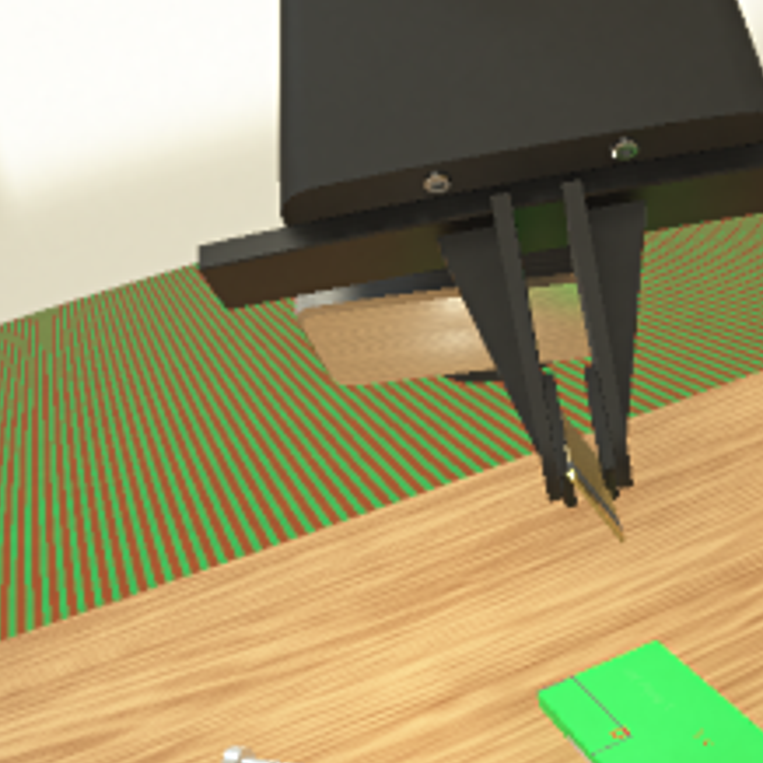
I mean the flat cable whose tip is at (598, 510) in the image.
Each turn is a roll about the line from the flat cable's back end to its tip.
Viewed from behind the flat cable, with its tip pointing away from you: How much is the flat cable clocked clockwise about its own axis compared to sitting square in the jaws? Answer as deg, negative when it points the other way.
28
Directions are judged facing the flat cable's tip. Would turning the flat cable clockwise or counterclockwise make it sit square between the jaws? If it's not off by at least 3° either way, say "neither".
clockwise
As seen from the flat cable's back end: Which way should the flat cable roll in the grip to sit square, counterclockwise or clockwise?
counterclockwise
